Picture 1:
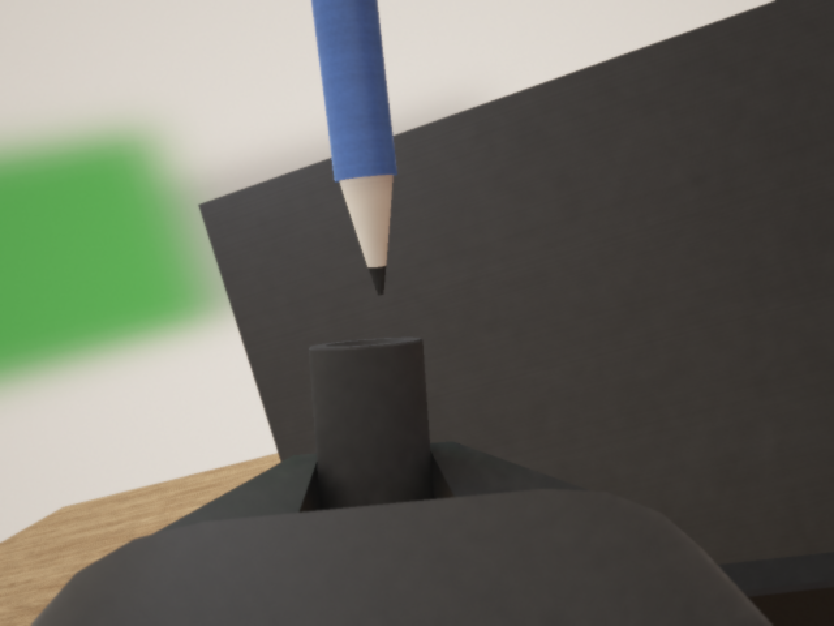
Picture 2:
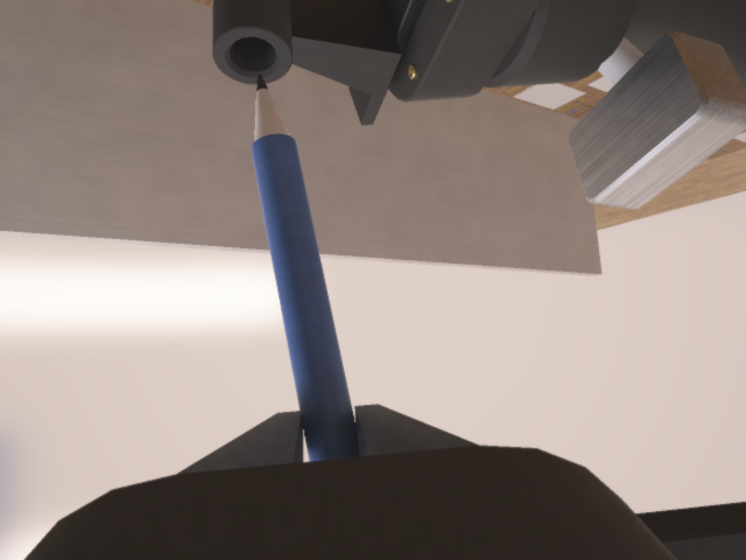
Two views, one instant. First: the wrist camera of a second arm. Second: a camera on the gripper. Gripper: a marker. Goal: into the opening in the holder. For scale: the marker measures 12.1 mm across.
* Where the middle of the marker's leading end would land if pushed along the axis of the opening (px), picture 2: (258, 49)
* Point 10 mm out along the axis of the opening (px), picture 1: (362, 292)

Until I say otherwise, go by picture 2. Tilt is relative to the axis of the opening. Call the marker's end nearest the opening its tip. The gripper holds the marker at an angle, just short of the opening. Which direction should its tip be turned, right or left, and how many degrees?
Right, 8 degrees

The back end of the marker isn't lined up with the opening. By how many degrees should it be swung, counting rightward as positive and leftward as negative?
-8°

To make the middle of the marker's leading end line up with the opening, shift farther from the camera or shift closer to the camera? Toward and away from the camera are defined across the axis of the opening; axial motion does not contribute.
Farther

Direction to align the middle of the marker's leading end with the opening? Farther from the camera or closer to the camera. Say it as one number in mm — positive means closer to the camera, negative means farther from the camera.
-3.4

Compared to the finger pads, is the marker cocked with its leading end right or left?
Left
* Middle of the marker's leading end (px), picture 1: (380, 294)
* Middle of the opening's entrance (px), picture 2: (253, 58)
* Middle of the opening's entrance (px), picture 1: (366, 342)

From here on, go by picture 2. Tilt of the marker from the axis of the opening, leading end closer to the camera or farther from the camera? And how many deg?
4° closer

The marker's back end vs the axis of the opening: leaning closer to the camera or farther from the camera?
Farther
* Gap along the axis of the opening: 9.3 mm
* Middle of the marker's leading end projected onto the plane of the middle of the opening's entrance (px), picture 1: (383, 341)
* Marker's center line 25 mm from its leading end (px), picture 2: (275, 153)
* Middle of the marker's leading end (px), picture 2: (259, 75)
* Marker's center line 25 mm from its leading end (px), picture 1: (364, 166)
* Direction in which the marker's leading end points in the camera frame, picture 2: [-0.22, -0.94, 0.27]
